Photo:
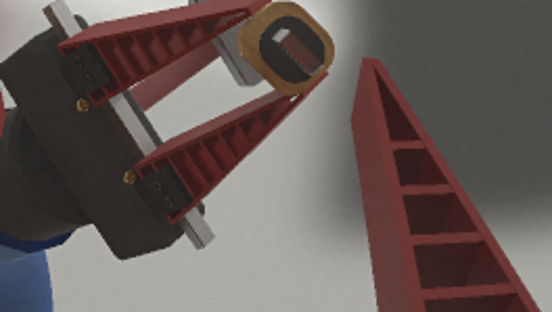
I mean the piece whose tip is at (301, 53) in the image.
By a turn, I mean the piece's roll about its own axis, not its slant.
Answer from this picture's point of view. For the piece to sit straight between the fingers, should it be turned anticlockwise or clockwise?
clockwise

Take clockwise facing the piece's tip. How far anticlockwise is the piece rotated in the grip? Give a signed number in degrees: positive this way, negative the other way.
12
